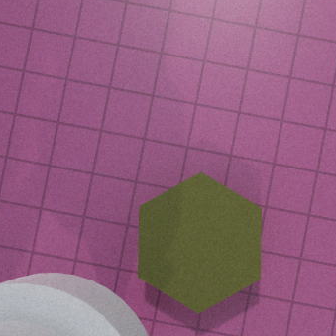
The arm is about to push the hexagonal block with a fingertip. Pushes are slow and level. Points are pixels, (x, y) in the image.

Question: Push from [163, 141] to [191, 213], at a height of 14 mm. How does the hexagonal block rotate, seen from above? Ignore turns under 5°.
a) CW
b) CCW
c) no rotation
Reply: c
